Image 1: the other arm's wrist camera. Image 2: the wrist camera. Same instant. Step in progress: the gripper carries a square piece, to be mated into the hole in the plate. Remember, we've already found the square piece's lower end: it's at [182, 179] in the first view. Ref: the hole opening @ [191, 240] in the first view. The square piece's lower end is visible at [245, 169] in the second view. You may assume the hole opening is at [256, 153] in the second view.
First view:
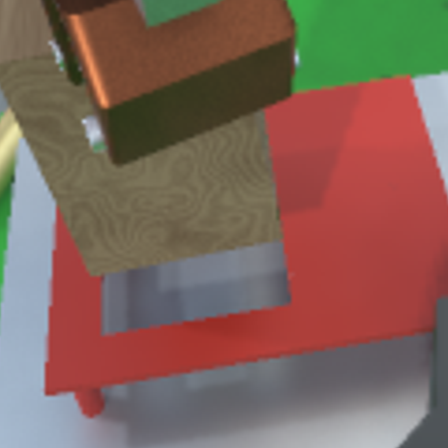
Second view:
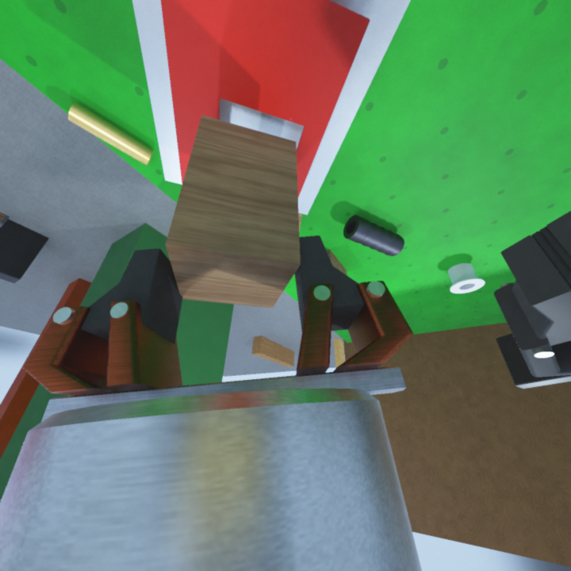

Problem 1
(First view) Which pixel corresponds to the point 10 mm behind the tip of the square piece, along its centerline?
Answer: [172, 149]
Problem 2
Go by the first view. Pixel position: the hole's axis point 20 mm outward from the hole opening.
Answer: [177, 179]
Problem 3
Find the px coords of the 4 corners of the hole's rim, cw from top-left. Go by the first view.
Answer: [103, 184], [270, 158], [291, 304], [100, 335]
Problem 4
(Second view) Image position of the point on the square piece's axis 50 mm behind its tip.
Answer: [235, 260]
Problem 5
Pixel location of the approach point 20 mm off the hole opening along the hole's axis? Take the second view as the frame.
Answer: [252, 179]
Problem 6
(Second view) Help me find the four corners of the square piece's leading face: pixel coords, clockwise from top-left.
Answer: [201, 114], [296, 141], [275, 206], [204, 191]
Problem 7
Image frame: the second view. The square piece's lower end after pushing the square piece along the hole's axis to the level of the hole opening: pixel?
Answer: [248, 150]
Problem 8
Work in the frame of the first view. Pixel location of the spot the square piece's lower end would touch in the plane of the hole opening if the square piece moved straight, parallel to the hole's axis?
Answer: [193, 225]
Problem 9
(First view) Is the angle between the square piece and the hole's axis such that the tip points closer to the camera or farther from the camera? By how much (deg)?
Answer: farther, 2.2°
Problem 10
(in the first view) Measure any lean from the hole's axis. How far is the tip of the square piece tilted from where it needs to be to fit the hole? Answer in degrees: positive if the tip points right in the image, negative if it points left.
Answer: +3.3°
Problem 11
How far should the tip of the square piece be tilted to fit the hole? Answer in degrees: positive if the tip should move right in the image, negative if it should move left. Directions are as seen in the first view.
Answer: -3.3°
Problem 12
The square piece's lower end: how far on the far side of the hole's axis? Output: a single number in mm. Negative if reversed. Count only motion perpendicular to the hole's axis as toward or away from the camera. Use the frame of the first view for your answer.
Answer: 3.8
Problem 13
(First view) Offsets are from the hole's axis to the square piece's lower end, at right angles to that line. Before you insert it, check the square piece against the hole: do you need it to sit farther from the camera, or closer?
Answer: Closer
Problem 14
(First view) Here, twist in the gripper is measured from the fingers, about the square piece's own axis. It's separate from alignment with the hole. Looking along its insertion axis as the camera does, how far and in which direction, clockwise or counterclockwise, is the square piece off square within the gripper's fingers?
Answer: It's 16.9° clockwise off square in the fingers.
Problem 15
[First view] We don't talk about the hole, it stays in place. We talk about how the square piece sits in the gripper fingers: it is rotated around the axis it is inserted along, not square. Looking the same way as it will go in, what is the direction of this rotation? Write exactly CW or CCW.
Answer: CW
